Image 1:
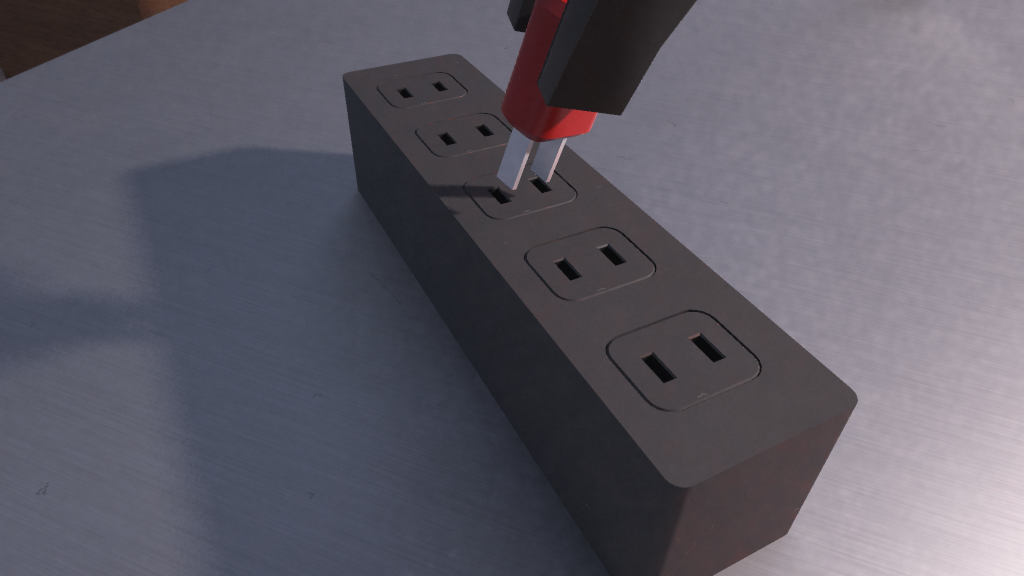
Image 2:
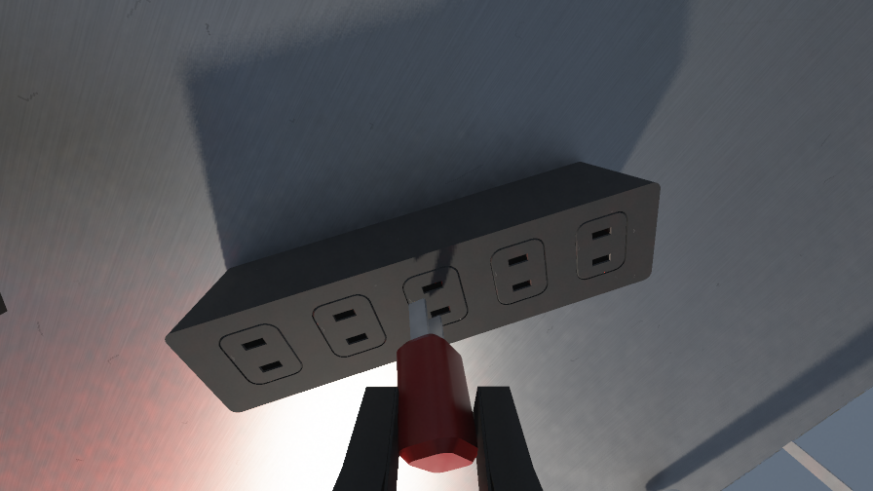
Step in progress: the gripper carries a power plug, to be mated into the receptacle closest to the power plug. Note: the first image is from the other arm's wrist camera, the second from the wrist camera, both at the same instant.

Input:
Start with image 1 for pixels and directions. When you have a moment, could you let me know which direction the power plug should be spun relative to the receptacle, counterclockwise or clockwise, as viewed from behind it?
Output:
Clockwise
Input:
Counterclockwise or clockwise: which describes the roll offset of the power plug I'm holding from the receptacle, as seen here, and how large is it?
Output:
Counterclockwise, 14°.
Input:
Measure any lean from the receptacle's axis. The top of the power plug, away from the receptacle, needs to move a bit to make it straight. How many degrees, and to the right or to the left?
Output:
16° to the left
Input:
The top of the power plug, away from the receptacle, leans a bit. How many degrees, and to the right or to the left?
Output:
16° to the right
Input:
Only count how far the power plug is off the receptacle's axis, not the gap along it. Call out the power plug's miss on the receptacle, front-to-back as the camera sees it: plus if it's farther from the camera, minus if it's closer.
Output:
-5.5 mm
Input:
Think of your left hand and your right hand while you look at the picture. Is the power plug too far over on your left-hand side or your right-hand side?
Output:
It's too far over on the right-hand side.
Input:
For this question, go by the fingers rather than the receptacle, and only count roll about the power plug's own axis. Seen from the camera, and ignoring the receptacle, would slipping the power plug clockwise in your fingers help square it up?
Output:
Yes
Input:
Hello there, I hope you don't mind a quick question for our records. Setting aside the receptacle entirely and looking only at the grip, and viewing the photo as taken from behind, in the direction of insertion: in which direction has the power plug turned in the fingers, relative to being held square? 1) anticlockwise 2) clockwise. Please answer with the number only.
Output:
1
